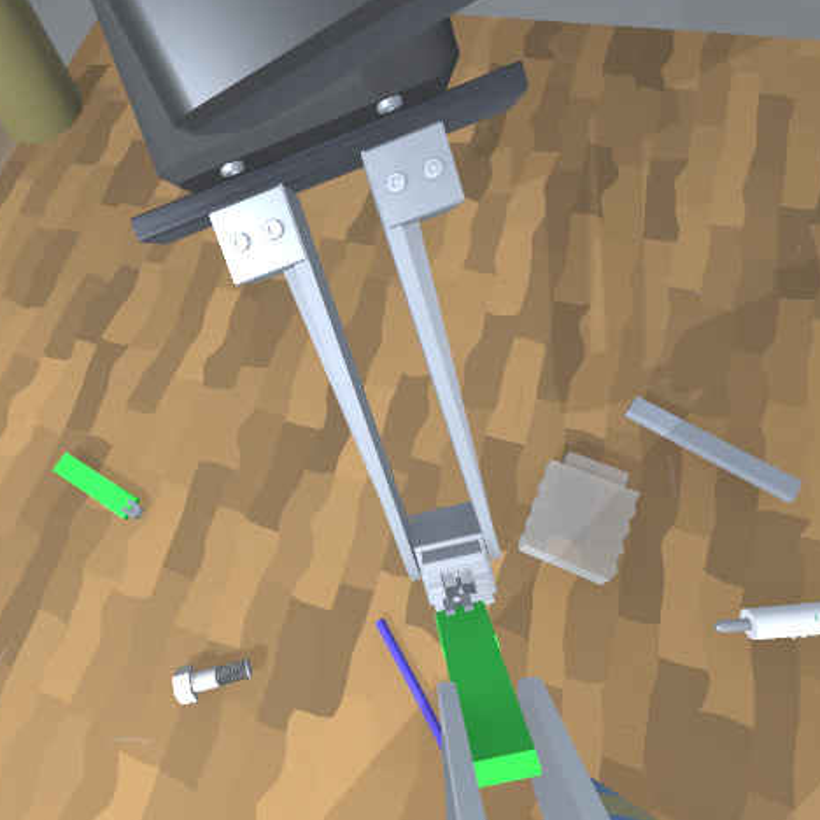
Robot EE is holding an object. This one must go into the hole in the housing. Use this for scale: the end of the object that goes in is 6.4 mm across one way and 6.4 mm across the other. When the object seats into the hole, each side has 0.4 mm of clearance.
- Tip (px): (458, 604)
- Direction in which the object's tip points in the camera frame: [0.09, -0.18, 0.98]
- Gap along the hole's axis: 0.48 cm
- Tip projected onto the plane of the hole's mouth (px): (455, 592)
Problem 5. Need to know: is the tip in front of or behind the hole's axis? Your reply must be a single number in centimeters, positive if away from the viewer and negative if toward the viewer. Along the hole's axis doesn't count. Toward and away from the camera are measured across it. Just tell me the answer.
0.23
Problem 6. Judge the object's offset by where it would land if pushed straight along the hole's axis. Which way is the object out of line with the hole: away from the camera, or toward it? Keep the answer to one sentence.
It is out of line away from the camera.
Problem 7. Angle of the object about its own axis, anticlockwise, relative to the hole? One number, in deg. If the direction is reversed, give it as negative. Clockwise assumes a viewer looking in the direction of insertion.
2.0
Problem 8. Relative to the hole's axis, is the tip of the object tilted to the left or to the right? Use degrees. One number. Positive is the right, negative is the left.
-1.5
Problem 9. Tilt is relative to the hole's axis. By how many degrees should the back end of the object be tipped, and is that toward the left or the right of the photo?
1.5°, toward the left.
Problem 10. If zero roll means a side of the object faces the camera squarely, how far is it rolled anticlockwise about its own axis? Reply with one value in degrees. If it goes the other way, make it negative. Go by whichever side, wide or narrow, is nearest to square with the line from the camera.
1.4
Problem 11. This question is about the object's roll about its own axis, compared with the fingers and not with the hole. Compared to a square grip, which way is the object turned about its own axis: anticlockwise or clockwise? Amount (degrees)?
Anticlockwise, 11.1°
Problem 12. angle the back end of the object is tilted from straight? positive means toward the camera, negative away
+7.0°
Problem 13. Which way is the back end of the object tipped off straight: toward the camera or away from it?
The back end is tipped toward the camera.
